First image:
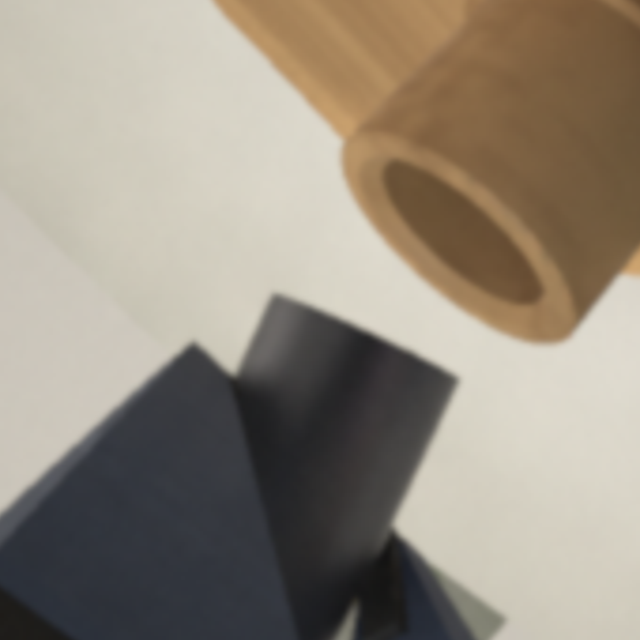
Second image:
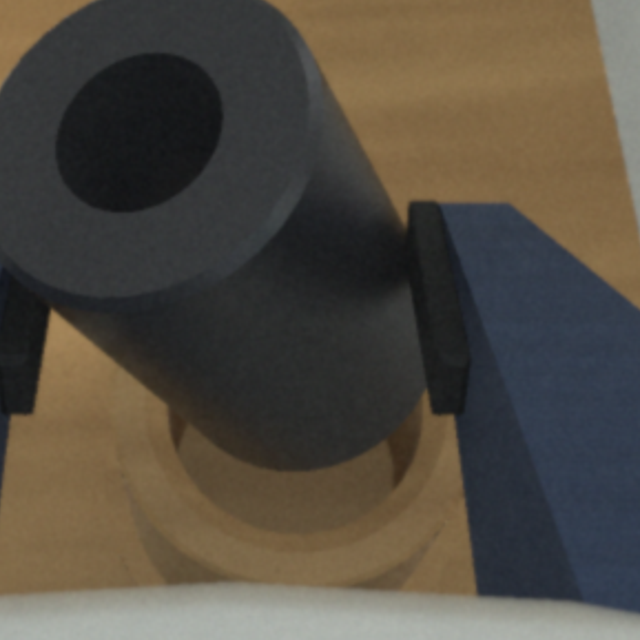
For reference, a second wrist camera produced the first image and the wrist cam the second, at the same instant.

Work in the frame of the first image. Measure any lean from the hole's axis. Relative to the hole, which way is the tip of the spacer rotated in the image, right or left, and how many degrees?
Left, 17 degrees
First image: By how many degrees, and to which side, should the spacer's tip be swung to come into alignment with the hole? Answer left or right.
17 degrees, right
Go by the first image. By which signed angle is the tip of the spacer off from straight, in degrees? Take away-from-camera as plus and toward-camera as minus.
-9°
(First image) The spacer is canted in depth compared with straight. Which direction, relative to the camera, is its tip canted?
Toward the camera
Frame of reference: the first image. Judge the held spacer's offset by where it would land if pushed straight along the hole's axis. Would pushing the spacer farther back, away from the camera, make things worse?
Yes
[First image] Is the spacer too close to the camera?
No.
